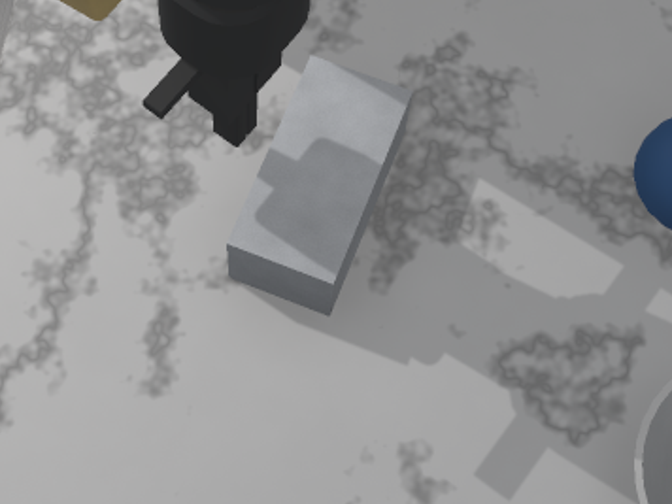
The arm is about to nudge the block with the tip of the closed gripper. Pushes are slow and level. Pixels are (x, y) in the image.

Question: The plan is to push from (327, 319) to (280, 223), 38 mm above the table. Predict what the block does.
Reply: It slides, and turns clockwise by about 20° (seen from above).
